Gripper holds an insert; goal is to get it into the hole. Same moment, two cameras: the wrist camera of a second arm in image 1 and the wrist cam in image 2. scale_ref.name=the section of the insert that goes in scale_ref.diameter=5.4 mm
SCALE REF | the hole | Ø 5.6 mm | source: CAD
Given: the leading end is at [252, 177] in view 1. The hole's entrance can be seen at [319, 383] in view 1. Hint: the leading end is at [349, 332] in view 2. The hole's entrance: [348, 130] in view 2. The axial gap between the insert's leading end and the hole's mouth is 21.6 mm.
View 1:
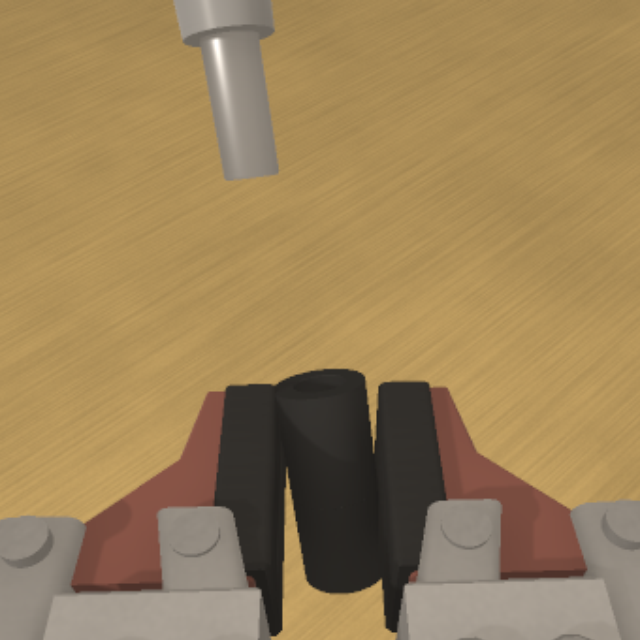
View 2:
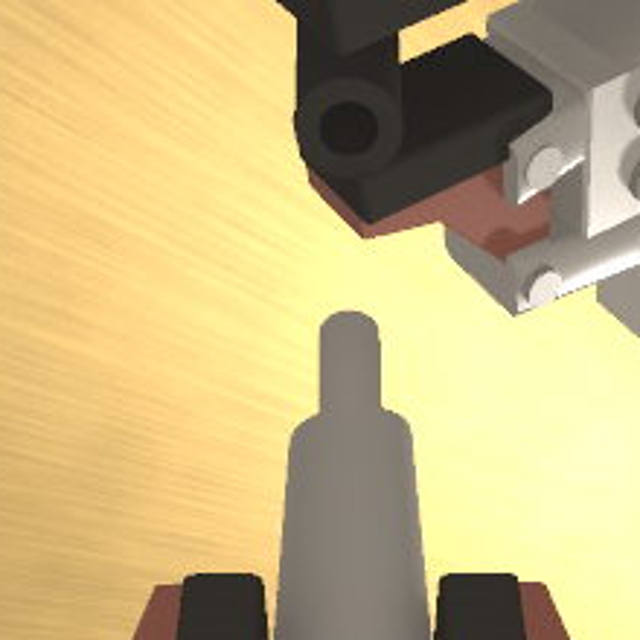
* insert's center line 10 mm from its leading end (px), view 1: [233, 61]
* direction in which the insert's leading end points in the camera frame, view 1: [0.12, 0.91, 0.40]
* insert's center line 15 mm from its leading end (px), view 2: [350, 469]
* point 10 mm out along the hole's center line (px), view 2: [349, 204]
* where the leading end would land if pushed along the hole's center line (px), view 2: [348, 164]
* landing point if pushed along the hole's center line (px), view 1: [286, 385]
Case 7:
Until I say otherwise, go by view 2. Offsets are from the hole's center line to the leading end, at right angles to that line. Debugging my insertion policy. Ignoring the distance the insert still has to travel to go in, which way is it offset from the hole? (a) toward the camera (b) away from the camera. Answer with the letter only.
b
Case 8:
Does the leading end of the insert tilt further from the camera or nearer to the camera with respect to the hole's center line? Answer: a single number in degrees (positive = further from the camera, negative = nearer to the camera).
0
